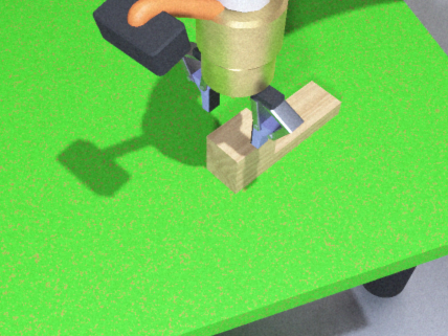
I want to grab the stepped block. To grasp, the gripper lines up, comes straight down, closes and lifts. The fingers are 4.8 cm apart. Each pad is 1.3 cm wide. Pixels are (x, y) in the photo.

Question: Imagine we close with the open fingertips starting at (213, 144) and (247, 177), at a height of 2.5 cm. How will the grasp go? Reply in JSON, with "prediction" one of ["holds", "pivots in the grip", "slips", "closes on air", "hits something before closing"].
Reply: {"prediction": "holds"}
